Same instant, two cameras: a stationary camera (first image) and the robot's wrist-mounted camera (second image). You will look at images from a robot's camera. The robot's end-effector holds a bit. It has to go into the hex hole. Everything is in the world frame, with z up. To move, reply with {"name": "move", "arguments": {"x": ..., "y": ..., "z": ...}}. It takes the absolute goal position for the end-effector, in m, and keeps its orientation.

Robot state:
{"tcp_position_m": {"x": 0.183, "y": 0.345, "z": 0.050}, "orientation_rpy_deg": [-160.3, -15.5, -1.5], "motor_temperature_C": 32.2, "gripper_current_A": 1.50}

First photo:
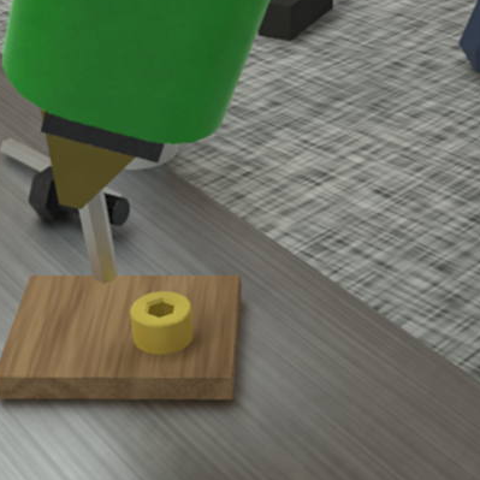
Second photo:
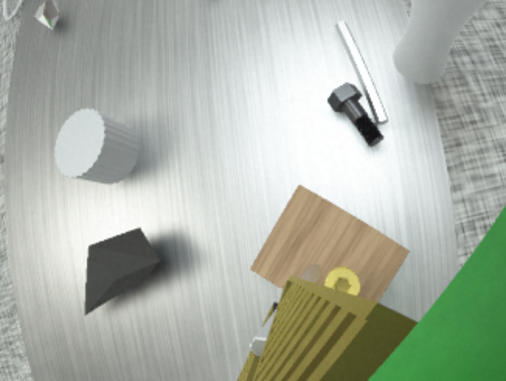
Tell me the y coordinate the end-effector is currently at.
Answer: 0.345 m
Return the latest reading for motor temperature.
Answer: 32.2 C
